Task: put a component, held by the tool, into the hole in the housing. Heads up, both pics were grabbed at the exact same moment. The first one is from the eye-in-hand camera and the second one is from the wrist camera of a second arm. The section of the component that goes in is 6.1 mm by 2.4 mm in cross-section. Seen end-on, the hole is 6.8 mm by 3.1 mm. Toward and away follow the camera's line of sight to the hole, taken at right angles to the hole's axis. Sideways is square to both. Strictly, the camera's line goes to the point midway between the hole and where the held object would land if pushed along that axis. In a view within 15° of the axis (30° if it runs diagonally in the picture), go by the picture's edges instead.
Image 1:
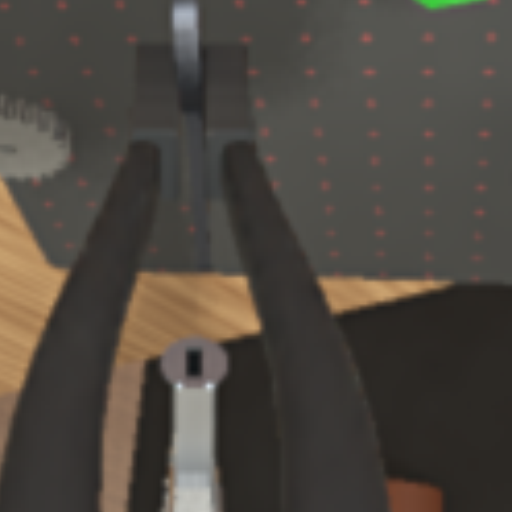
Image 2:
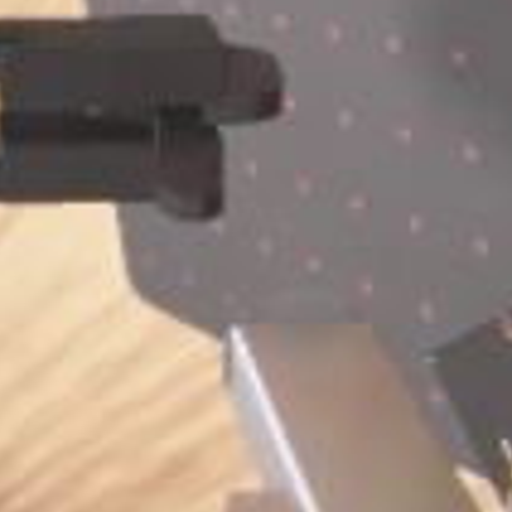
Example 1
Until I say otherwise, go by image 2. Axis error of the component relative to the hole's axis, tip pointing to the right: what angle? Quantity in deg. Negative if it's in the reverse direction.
-6

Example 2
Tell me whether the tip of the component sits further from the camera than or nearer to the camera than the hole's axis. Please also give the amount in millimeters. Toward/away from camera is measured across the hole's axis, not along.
nearer, 3.2 mm

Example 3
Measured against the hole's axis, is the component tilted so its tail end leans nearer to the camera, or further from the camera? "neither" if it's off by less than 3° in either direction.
further

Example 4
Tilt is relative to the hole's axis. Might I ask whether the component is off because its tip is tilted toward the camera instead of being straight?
Yes

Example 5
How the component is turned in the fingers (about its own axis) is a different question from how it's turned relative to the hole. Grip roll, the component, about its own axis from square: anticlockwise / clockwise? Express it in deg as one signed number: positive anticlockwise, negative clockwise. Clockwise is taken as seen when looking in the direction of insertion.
0

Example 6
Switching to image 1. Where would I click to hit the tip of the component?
(204, 270)

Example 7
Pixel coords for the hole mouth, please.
(194, 362)

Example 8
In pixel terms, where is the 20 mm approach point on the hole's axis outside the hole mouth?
(194, 276)

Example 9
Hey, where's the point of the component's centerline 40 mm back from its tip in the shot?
(189, 52)

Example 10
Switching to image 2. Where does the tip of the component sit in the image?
(192, 210)

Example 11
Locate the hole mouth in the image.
(298, 361)

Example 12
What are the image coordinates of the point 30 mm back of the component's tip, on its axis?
(183, 115)

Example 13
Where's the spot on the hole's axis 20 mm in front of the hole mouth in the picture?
(245, 249)

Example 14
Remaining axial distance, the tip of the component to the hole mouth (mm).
24.8 mm

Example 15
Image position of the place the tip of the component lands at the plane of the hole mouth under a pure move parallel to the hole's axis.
(248, 342)

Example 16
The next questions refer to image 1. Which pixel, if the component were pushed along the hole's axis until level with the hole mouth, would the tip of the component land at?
(204, 379)

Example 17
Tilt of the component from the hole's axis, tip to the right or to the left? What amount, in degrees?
right, 4°

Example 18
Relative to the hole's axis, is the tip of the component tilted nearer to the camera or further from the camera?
nearer

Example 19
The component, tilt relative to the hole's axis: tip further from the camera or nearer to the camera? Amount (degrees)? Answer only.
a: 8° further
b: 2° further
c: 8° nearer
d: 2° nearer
c
